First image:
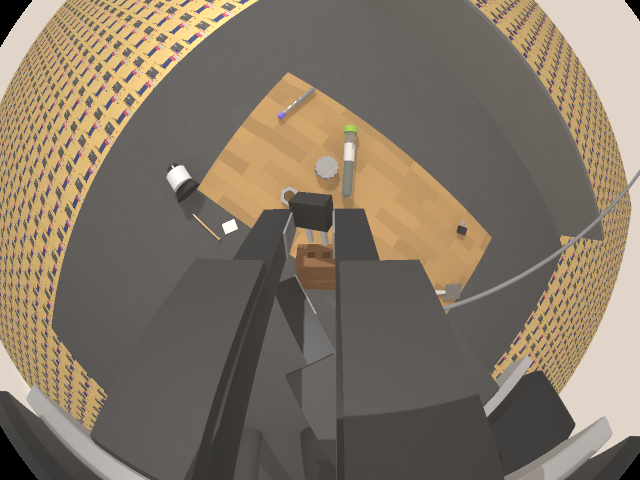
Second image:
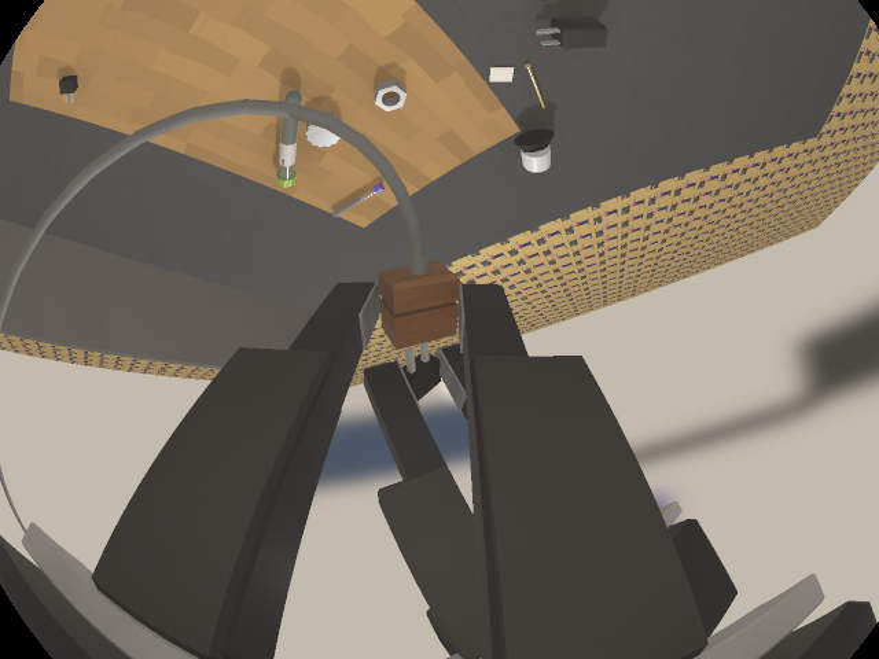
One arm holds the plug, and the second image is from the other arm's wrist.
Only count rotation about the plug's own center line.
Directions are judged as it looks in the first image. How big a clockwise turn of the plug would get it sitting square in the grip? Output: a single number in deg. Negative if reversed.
-22
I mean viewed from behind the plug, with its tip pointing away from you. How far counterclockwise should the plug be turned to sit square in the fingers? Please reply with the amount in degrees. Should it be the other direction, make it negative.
22
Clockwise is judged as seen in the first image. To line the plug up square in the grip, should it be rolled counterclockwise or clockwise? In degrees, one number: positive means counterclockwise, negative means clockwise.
22
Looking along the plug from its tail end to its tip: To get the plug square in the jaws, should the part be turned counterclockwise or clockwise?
Counterclockwise
